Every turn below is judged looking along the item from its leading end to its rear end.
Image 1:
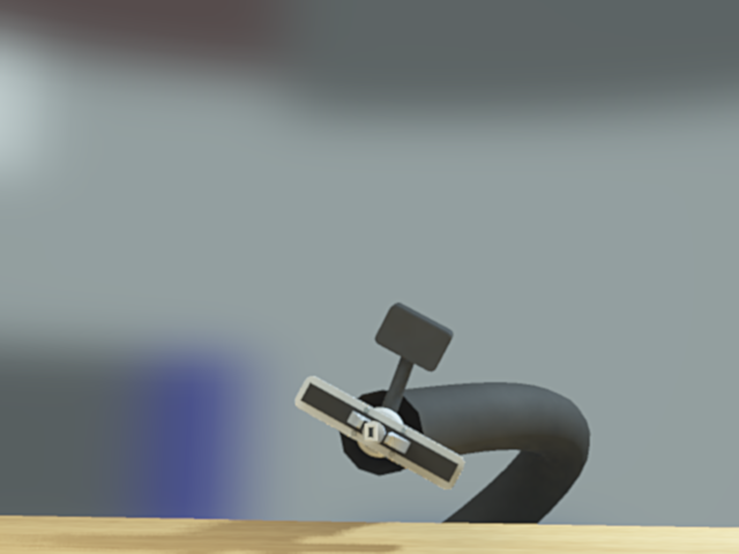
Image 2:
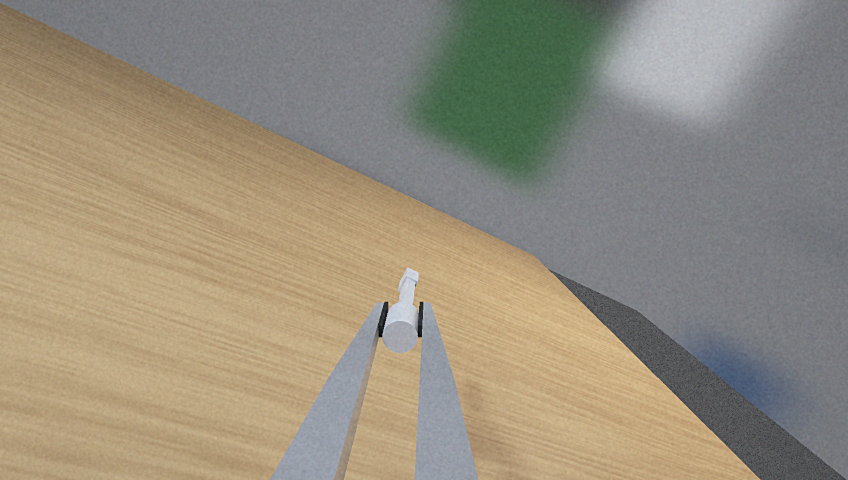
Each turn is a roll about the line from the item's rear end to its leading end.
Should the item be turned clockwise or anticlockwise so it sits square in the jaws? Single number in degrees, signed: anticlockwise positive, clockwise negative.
-27

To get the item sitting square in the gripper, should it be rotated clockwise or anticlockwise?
clockwise
